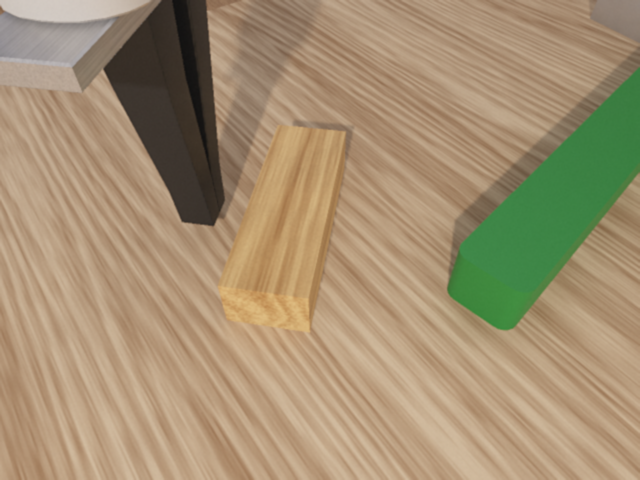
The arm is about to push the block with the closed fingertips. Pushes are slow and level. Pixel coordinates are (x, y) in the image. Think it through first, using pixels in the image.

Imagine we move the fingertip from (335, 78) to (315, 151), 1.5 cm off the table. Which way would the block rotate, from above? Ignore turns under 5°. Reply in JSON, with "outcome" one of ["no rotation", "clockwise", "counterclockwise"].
Center of mass: (292, 216)
Looking along the push, its line passes 0.3 cm left of the center of mass.
That leaves almost no lever to turn it.
Answer: {"outcome": "no rotation"}
